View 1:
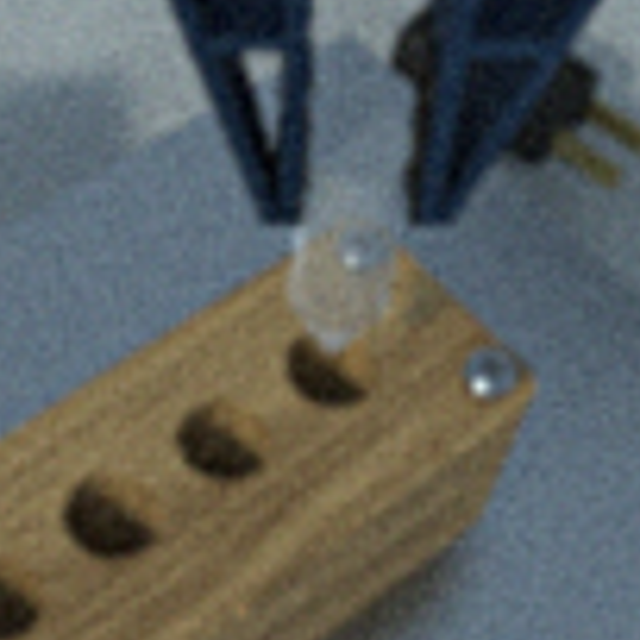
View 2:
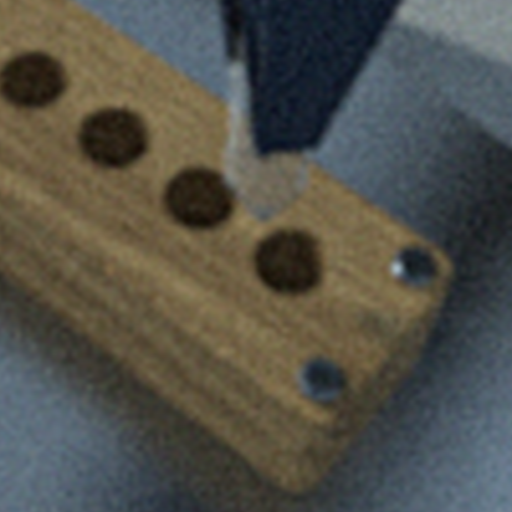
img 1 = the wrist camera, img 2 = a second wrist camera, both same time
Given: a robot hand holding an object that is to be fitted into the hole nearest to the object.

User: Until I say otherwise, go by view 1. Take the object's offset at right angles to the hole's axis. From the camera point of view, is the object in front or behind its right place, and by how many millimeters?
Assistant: In front, 5.3 mm

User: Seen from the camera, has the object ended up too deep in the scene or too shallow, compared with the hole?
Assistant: Too shallow
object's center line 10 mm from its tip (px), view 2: (266, 173)
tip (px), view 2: (262, 213)
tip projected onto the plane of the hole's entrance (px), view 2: (255, 256)
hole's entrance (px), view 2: (290, 261)
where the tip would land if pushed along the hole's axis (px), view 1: (318, 401)
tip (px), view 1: (332, 342)
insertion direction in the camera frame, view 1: [-0.08, 0.48, 0.87]
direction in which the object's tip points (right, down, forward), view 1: [-0.02, 0.47, 0.88]
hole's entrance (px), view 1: (330, 368)
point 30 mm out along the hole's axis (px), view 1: (367, 217)
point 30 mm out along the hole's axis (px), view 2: (313, 154)

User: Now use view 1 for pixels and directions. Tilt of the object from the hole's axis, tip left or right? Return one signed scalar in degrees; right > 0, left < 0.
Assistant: 3

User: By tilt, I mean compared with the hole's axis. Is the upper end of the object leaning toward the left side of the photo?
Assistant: Yes
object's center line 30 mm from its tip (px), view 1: (355, 178)
